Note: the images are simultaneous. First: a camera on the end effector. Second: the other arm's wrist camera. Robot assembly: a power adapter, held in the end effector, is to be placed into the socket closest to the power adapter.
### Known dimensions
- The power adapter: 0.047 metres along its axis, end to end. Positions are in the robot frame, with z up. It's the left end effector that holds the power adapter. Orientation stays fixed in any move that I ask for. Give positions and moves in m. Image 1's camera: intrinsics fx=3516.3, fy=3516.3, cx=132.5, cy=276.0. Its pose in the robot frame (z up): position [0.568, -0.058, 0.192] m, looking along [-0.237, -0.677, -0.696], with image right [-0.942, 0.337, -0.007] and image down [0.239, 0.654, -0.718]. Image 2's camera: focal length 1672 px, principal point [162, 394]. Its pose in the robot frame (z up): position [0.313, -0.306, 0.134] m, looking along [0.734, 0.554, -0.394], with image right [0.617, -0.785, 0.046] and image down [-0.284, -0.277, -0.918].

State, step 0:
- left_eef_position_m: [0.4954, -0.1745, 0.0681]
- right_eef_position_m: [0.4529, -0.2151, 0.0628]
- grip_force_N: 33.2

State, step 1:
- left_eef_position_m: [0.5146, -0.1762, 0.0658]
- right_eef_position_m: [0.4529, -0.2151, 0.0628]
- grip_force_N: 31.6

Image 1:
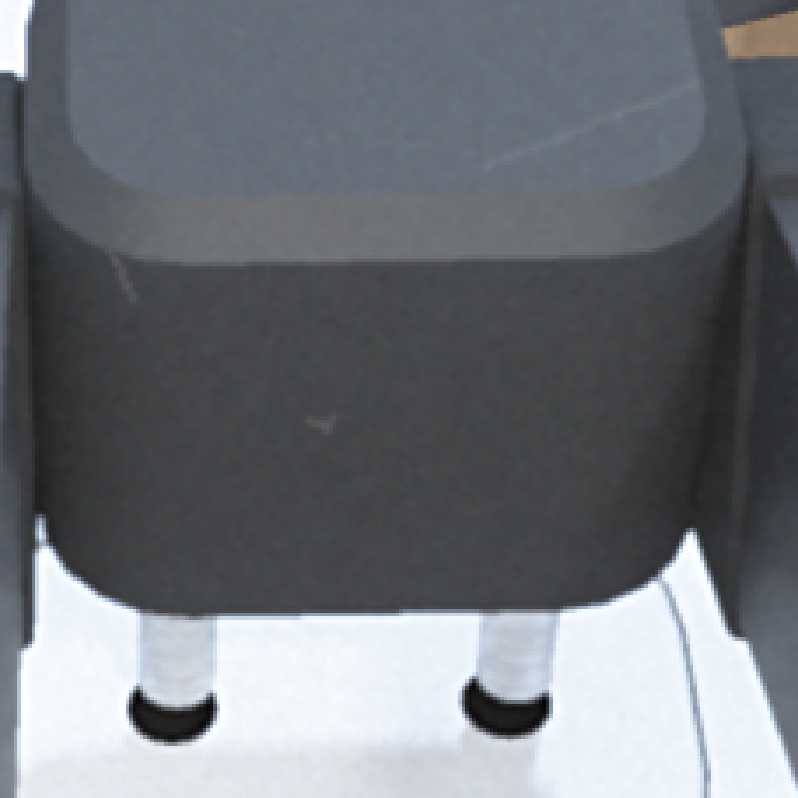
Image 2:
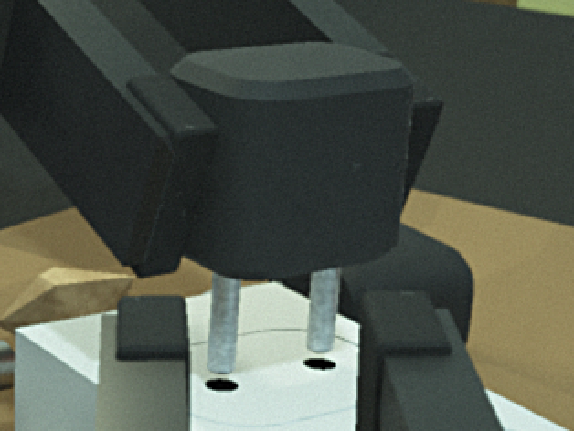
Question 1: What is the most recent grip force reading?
31.6 N

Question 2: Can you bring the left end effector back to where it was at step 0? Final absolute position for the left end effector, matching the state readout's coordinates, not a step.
[0.4954, -0.1745, 0.0681]
